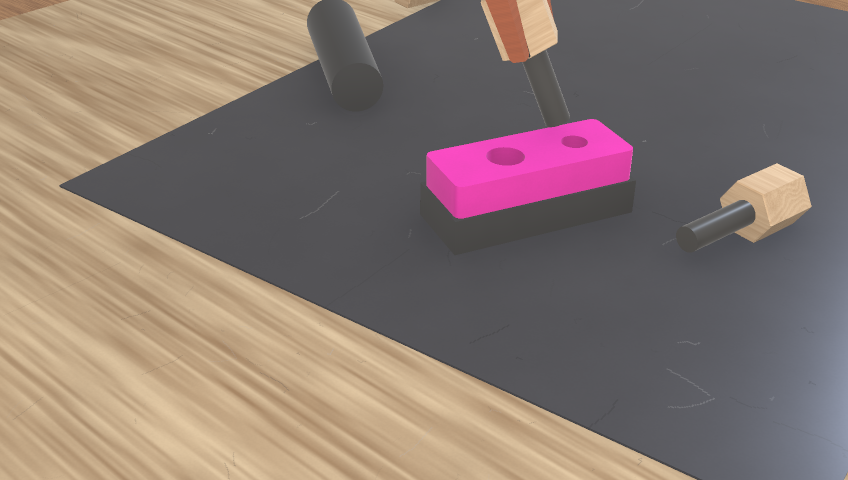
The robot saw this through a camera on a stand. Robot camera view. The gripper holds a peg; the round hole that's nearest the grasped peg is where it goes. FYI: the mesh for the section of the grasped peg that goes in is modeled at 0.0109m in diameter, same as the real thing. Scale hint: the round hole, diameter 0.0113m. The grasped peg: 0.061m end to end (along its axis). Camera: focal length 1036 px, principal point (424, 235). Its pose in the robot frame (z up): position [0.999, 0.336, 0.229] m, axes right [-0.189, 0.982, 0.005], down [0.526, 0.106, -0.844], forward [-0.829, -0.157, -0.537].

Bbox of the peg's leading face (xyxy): [545, 113, 570, 127]
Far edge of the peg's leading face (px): (558, 115)

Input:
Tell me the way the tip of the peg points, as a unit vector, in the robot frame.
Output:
[-0.01, 0.38, -0.92]
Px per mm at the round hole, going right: 2.4
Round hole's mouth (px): (574, 141)

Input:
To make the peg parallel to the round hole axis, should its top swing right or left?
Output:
Right

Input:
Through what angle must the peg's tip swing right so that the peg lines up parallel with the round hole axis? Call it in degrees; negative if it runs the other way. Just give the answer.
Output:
-23
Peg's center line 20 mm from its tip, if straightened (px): (561, 76)
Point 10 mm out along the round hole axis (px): (576, 120)
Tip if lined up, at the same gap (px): (575, 127)
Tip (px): (557, 120)

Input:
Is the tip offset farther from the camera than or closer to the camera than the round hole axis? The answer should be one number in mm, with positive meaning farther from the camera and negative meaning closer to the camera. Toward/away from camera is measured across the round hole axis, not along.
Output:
+5.7

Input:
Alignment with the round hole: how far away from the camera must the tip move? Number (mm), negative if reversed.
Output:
-5.7

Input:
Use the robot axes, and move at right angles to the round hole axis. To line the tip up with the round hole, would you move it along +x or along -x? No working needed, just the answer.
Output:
+x
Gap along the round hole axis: 6.4 mm

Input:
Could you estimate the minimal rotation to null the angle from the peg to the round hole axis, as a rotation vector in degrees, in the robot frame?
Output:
[-23, -1, 0]
